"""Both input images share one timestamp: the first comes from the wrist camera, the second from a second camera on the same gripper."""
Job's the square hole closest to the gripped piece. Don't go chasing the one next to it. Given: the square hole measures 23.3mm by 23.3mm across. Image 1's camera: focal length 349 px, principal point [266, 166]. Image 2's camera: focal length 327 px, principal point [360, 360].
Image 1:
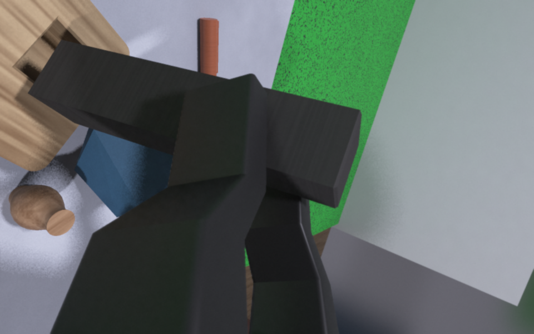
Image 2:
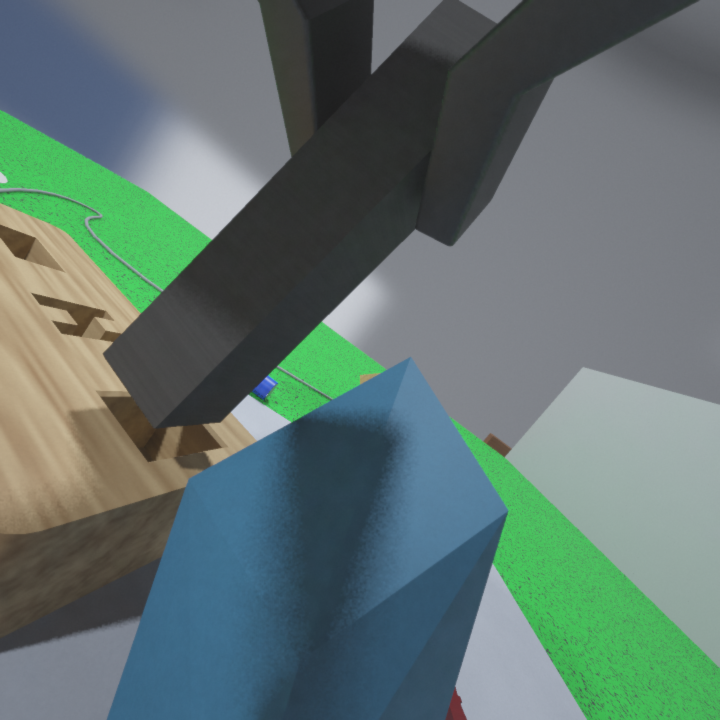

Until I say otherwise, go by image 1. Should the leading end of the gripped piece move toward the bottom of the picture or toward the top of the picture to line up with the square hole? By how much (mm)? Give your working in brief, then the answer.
Leading end at [66, 83], square hole at [62, 64]
Gap along the axis ≈ 9.5 mm
Pushed straight in, it lands at [52, 78]
Its miss has a component of 15.9 px toward the bottom of the picture
Scale that way ≈ 2.59 px/mm
Offset = 15.9 / 2.59 = 6.1 mm
Final answer: Up, 6.1 mm
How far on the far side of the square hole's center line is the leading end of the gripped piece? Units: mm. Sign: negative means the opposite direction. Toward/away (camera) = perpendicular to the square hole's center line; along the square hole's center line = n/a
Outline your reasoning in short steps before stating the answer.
Image 1: leading end at [66, 83], square hole at [62, 64]
Image 2: leading end at [165, 393], square hole at [167, 421]
Let g be the gap along the axis, d the offset away from image 1's camera, and s the offset downward in image 1
s ≈ 6.1 mm
In image 1 it looks 2.7 mm out along the axis: 0.52 g + 0.85 d - 0.03 s = 2.7
In image 2 it looks 5.4 mm out along the axis: 0.85 g - 0.16 d - 0.5 s = 5.4
Solving: g = 9.5 mm, d = -2.4 mm
Final answer: -2.4
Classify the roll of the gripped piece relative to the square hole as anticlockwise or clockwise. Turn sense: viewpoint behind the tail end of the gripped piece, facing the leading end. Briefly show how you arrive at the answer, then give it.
Across its leading end, its midline runs from [52, 107] to [80, 60]
Matched to the square hole, that would run from [50, 105] to [81, 62]
So it's rolled about 5° anticlockwise
Final answer: Anticlockwise
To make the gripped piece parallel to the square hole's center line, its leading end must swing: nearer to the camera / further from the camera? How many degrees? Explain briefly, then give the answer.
If it were straight, the gripped piece would be seen about 32° from end-on
It's seen about 41° from end-on
Its tail end leans 41 - 32 = 9° further from the camera, so its leading end points nearer to the camera
Final answer: Further, 9°
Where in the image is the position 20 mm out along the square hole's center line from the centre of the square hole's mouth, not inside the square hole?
[94, 75]
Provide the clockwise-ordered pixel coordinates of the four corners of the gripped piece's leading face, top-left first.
[60, 42], [97, 76], [72, 120], [29, 92]
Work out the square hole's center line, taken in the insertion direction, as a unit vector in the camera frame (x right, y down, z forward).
[-0.84, -0.32, 0.44]
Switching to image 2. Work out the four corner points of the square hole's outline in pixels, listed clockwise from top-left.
[101, 393], [180, 394], [224, 445], [150, 459]
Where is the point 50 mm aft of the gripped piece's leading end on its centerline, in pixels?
[307, 249]
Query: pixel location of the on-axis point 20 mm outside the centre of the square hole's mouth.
[208, 363]
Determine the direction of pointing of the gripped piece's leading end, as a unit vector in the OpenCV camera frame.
[-0.71, 0.70, 0.05]
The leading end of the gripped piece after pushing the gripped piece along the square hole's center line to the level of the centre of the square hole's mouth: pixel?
[144, 423]
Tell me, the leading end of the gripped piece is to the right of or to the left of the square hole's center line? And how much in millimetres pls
Left, 4.3 mm
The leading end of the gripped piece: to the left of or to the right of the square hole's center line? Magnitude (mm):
Left, 4.3 mm
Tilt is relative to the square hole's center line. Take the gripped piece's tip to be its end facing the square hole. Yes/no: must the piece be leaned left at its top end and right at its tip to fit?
yes
